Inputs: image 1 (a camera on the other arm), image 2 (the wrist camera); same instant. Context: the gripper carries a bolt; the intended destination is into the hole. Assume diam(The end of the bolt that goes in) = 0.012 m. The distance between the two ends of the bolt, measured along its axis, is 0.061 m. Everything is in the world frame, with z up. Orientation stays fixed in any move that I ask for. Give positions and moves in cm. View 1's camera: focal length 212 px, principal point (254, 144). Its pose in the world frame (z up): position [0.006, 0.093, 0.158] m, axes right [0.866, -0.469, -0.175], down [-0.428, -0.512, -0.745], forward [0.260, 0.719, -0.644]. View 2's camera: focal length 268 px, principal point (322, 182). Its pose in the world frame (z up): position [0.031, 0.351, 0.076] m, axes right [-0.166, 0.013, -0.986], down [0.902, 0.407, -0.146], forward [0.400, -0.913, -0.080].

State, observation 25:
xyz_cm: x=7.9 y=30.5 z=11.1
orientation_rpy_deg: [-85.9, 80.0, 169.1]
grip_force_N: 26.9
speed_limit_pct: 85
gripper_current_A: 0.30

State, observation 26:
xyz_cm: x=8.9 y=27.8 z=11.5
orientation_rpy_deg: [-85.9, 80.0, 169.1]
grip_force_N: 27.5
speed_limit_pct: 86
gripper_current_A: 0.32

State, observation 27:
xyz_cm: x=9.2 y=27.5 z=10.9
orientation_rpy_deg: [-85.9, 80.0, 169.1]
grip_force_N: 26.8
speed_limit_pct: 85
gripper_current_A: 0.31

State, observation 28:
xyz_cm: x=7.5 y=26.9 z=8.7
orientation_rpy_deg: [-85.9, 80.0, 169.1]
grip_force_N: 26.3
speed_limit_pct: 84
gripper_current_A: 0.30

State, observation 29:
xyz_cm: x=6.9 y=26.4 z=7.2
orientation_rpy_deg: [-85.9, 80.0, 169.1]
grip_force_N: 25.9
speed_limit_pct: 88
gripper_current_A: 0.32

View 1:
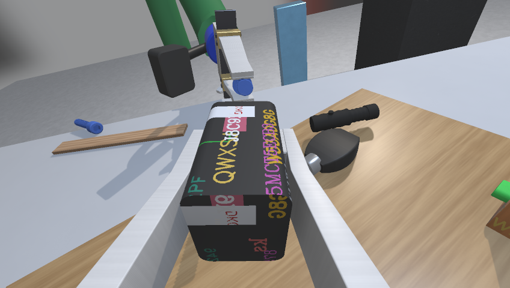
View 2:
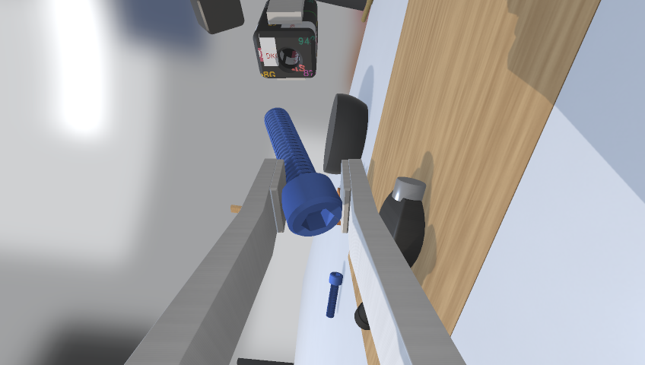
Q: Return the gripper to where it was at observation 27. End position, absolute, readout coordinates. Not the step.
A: x=9.2 y=27.5 z=10.9
